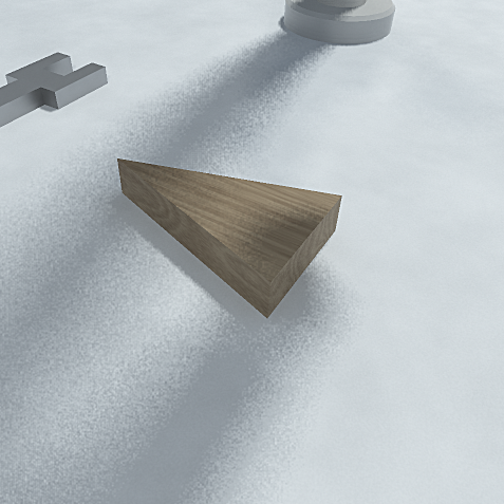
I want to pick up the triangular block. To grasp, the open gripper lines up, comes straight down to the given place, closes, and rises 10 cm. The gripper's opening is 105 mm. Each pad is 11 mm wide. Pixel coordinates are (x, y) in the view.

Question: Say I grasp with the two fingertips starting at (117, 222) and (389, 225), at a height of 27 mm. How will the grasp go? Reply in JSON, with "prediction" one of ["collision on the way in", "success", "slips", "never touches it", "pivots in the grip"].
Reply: {"prediction": "never touches it"}
